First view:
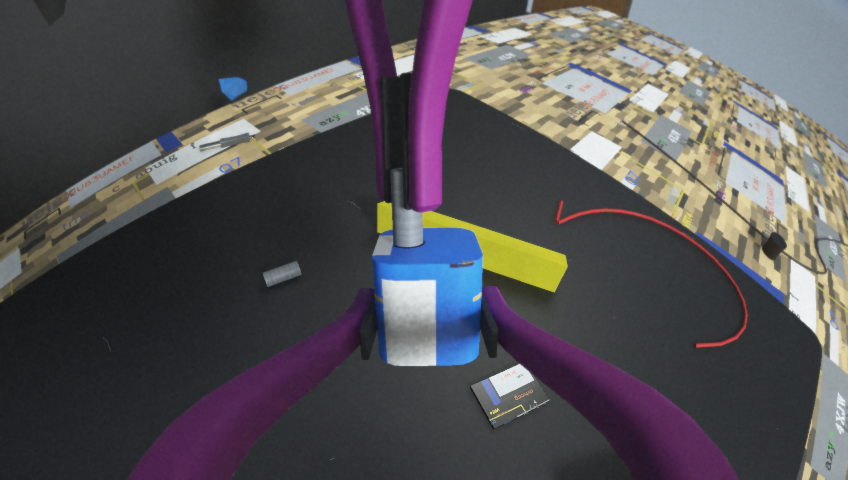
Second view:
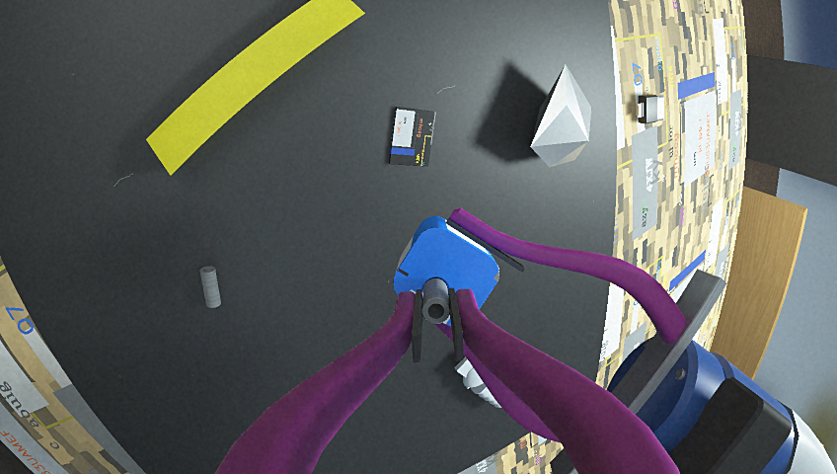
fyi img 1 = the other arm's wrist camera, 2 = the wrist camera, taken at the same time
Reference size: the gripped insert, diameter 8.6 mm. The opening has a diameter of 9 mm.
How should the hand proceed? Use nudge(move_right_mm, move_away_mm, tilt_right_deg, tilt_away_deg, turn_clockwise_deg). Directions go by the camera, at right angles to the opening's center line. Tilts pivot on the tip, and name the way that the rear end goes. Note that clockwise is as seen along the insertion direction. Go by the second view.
nudge(0.0, 0.0, 0, 0, 0)
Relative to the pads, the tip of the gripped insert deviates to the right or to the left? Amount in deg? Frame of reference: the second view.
0°
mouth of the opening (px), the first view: (408, 242)
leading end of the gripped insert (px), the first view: (408, 242)
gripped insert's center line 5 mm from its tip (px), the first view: (407, 225)
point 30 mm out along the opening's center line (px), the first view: (405, 136)
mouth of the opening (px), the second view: (435, 290)
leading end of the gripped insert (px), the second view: (435, 290)
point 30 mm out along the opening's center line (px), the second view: (436, 322)
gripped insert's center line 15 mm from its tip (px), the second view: (435, 304)
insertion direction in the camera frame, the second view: [0.03, -0.18, 0.98]
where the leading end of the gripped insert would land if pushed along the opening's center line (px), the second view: (435, 290)
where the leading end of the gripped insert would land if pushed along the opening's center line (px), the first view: (408, 242)
